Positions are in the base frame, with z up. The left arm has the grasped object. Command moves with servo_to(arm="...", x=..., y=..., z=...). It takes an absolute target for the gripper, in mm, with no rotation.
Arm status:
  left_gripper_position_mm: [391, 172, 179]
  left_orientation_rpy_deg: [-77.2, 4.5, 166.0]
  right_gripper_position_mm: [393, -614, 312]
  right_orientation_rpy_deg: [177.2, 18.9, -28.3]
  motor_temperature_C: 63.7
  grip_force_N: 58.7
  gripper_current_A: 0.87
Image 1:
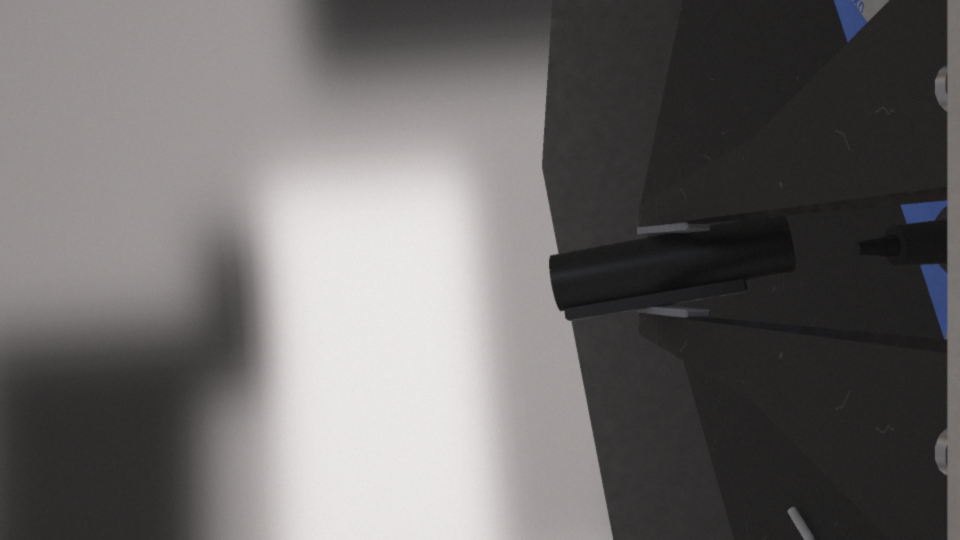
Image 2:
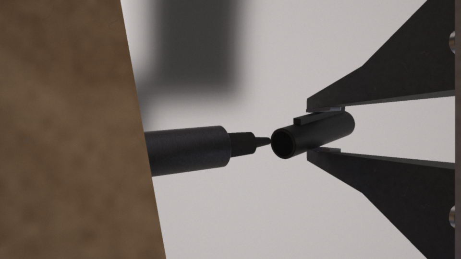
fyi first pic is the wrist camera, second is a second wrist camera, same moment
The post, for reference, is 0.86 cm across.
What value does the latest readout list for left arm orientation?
[-77.2, 4.5, 166.0]
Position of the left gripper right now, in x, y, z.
[391, 172, 179]
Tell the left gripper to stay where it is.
servo_to(arm="left", x=391, y=172, z=179)
